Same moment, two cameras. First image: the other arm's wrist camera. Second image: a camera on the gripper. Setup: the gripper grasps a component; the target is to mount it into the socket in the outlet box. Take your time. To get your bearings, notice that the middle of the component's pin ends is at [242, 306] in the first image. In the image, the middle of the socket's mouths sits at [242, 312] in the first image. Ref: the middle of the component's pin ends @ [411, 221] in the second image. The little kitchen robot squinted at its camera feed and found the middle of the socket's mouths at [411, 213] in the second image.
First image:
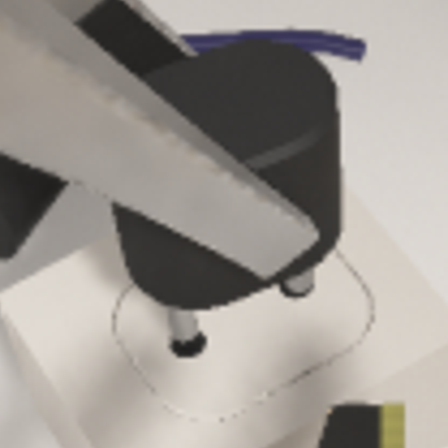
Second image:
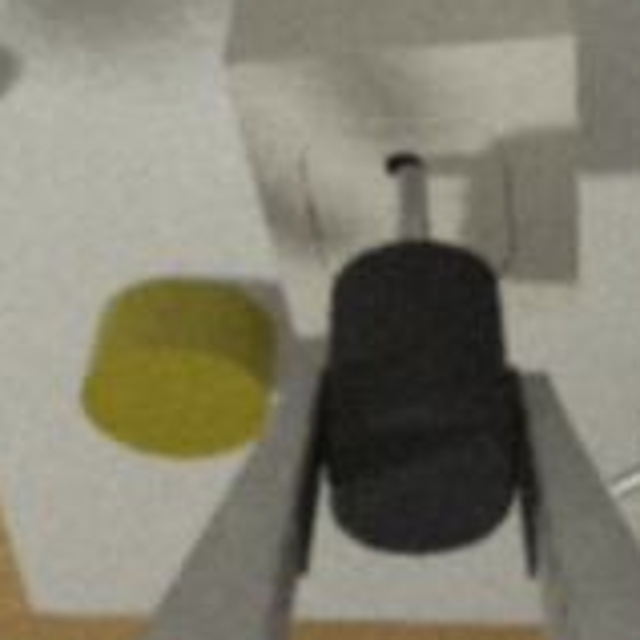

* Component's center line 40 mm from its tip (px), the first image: [219, 123]
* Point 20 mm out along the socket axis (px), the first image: [232, 232]
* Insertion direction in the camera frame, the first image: [0.00, 0.48, 0.87]
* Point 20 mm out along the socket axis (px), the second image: [410, 323]
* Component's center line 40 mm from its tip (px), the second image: [421, 469]
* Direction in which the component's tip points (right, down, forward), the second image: [-0.05, -0.67, 0.74]
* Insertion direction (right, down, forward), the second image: [-0.01, -0.67, 0.75]
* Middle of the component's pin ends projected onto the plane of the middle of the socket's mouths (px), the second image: [411, 213]
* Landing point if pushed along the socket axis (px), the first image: [243, 312]

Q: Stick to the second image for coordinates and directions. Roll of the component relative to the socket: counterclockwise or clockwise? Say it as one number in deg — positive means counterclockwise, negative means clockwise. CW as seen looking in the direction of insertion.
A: -6.4

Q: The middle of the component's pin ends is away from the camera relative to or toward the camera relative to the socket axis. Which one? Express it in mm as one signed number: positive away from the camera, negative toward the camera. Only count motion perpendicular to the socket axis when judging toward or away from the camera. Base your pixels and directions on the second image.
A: 0.1
